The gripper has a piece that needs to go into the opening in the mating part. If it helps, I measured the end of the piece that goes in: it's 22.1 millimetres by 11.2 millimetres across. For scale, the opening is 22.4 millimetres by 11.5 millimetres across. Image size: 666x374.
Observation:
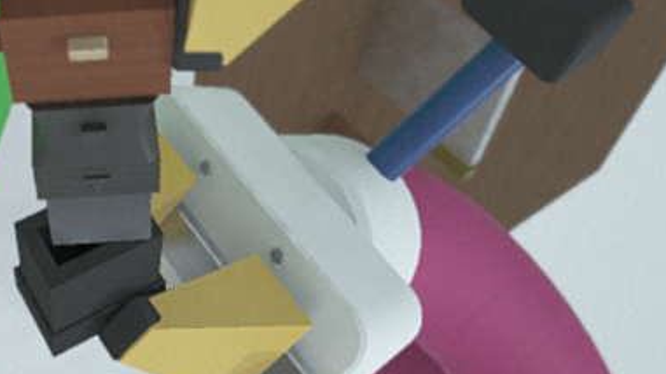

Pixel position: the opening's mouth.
(88, 228)
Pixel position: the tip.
(100, 220)
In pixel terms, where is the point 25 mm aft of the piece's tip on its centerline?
(96, 163)
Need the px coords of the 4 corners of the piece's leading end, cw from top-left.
(54, 203), (144, 197), (148, 238), (55, 244)
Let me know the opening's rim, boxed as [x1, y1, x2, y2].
[36, 191, 139, 267]
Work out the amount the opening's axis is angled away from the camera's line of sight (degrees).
28.6
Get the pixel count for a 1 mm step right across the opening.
4.1
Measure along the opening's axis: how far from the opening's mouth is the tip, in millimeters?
13.5 mm
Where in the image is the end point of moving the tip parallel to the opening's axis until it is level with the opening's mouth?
(100, 248)
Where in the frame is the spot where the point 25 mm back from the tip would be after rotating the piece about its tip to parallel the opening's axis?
(100, 161)
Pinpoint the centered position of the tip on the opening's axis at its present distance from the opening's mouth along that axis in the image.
(87, 199)
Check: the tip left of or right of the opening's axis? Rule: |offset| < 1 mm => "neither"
Right
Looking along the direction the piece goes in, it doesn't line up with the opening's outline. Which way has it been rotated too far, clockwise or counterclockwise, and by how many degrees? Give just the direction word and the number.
clockwise 25.6
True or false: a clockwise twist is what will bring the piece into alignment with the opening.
False
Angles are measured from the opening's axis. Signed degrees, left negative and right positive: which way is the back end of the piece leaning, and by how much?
-2.0°
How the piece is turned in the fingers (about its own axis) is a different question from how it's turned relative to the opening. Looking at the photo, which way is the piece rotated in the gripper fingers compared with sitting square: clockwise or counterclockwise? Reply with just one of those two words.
counterclockwise
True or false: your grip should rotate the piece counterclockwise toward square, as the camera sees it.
False
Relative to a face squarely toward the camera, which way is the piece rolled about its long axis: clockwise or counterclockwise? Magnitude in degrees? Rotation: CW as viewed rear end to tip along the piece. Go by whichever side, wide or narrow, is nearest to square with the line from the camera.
0.4 deg clockwise
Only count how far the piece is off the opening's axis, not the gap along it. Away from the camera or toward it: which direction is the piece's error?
Toward the camera.
